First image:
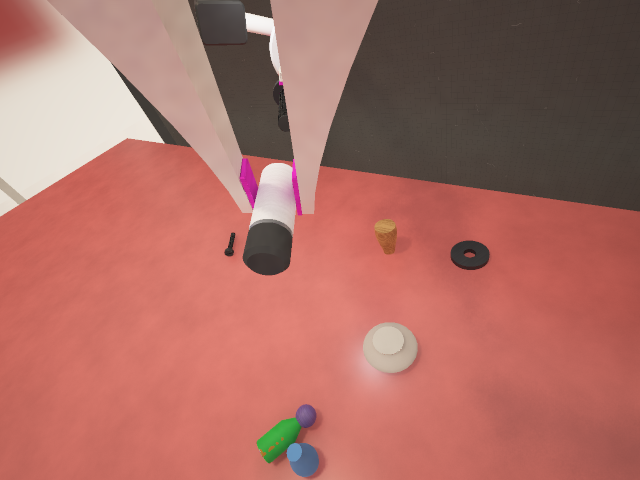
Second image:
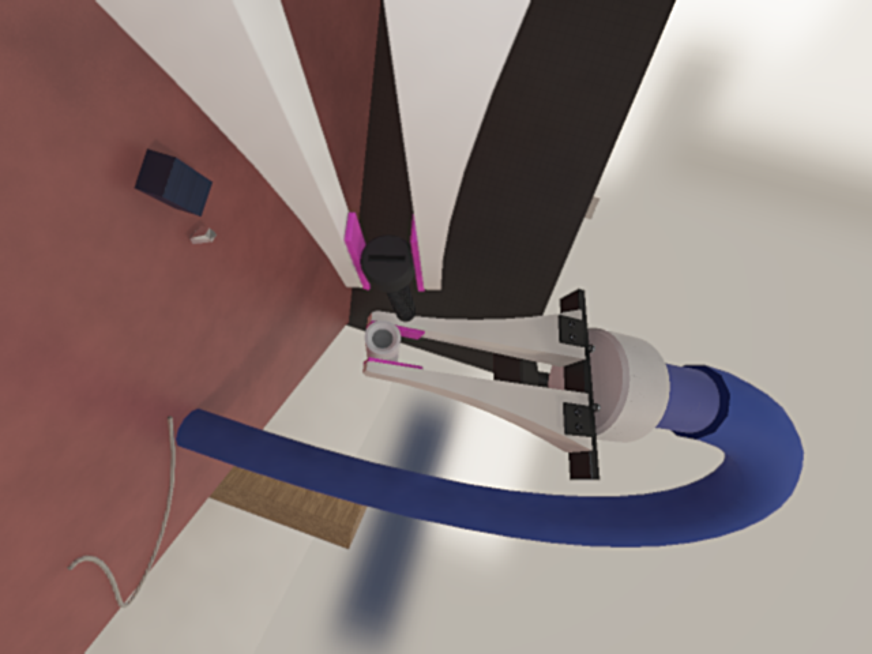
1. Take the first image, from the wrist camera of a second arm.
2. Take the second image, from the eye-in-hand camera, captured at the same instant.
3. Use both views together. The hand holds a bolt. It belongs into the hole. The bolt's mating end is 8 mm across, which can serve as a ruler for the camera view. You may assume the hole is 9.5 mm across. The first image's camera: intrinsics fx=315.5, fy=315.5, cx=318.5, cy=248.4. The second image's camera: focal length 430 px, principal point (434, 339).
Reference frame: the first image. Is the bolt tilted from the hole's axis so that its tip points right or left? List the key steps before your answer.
Tip at (286, 124)
20 mm back along its center line: (286, 109)
If it were straight, that would be at (290, 103)
The difference has a component of 2.6 px left
At about 2.01 px/mm, that's 2.6 / 2.01 = 1.3 mm
Its rear end leans asin(1.3 / 20) = 4° that way, so its tip points right
So: right
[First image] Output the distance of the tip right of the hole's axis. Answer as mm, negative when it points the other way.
-1.4
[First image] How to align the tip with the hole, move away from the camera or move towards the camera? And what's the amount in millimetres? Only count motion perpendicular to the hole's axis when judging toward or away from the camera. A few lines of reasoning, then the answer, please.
The first image: tip at (286, 124), hole at (280, 178)
The second image: tip at (406, 312), hole at (382, 337)
Let g be the gap along the axis, d the offset away from the first image's camera, and s the offset to the right in the first image
s ≈ -1.4 mm
In the first image it looks 24.9 mm out along the axis: 0.63 g - 0.78 d - 0.01 s = 24.9
In the second image it looks 9.1 mm across the axis (right is positive): -0.99 d - 0.15 s = 9.1
Solving: g = 28.4 mm, d = -9.0 mm
So: away, 9.0 mm
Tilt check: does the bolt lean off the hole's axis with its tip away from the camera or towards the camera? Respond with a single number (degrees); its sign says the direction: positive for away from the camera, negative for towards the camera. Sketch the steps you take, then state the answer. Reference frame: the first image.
Tip at (286, 124)
20 mm back along its center line: (286, 109)
If it were straight, that would be at (290, 103)
The difference has a component of 6.4 px away from the camera
At about 1.91 px/mm, that's 6.4 / 1.91 = 3.4 mm
Its rear end leans asin(3.4 / 20) = 10° that way, so its tip points towards the camera
So: -10
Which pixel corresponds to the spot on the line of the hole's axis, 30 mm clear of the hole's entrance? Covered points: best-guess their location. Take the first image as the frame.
(286, 139)
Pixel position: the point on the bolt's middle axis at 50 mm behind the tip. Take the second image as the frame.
(386, 259)
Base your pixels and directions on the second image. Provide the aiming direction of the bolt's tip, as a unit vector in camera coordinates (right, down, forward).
[0.04, 0.24, 0.97]
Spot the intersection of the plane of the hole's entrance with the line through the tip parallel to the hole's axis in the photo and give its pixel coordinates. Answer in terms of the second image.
(402, 337)
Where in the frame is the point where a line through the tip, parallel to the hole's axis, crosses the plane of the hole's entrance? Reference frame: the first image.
(279, 160)
